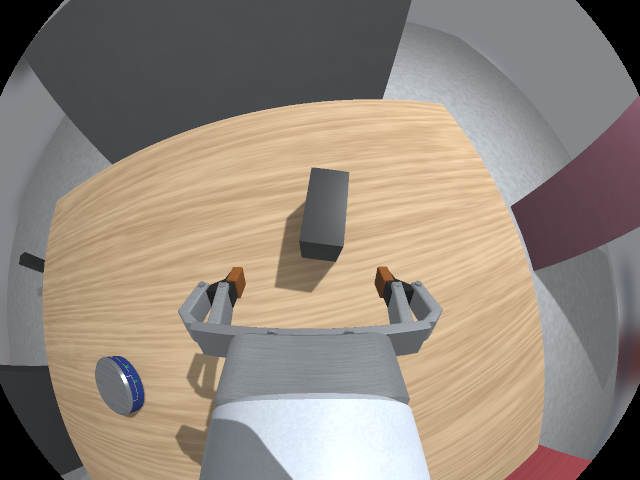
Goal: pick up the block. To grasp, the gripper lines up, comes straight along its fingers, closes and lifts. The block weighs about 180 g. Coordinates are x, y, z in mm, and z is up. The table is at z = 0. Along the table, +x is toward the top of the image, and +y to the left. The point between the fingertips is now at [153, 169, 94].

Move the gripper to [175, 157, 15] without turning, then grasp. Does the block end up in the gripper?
No.

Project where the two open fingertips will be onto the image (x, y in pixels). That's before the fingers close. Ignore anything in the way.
[277, 267] and [363, 267]

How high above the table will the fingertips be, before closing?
15 mm
